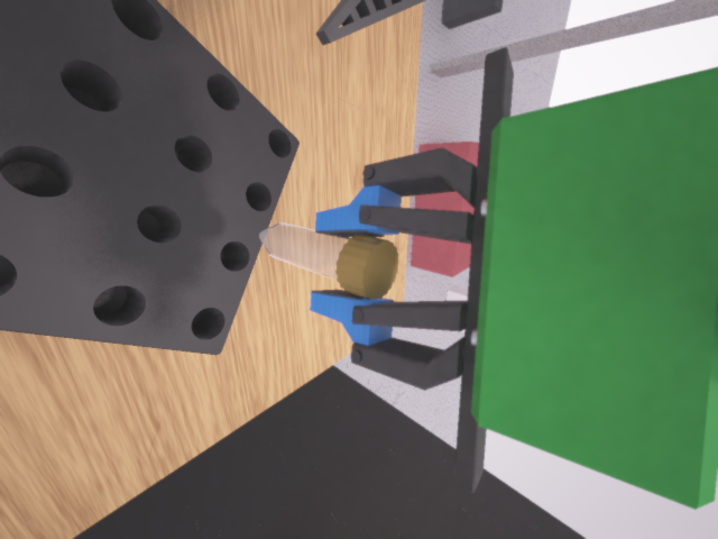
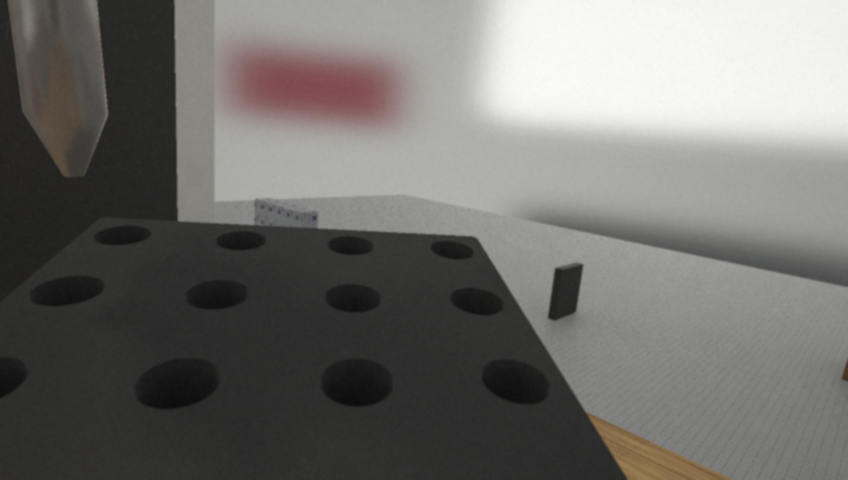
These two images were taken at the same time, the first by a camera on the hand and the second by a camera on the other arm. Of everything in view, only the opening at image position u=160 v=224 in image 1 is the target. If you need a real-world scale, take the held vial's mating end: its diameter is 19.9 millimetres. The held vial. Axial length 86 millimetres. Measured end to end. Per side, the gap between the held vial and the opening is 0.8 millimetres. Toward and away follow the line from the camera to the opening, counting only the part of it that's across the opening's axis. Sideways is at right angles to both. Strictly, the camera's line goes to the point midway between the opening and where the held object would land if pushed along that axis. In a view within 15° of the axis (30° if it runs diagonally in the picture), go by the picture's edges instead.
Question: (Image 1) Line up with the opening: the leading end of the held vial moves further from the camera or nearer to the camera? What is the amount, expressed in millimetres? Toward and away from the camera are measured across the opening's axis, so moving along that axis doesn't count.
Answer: nearer, 36.4 mm
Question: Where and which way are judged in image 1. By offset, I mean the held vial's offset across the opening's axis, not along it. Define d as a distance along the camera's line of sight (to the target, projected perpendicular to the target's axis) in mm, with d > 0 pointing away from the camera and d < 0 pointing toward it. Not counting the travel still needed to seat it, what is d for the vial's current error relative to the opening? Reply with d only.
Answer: 36.4
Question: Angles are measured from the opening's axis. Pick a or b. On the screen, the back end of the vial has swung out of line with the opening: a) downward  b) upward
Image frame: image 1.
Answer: a
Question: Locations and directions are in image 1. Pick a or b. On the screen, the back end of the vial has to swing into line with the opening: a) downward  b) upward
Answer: b
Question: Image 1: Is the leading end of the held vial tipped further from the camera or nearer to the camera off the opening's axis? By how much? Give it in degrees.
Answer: further, 3°
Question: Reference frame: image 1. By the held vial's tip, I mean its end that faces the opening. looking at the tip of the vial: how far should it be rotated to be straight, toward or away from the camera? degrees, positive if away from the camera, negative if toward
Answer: -3°
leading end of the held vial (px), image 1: (262, 235)
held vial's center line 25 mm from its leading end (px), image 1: (288, 243)
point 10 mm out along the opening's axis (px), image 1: (166, 223)
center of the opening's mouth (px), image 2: (217, 294)
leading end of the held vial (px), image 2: (74, 175)
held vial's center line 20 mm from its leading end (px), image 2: (66, 105)
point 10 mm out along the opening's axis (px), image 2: (216, 269)
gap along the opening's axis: 44.2 mm
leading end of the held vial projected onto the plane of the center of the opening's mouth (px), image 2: (94, 305)
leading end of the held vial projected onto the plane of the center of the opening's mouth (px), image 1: (225, 236)
